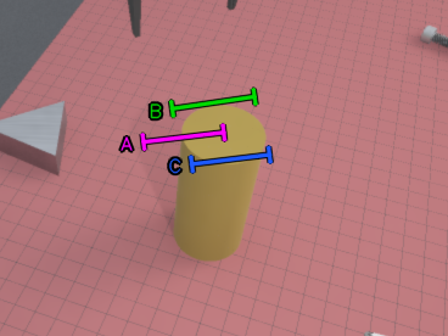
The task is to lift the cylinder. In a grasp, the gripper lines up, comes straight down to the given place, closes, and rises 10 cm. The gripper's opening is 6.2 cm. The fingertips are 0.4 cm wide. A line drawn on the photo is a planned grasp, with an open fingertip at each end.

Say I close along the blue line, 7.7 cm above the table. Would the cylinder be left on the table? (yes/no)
yes
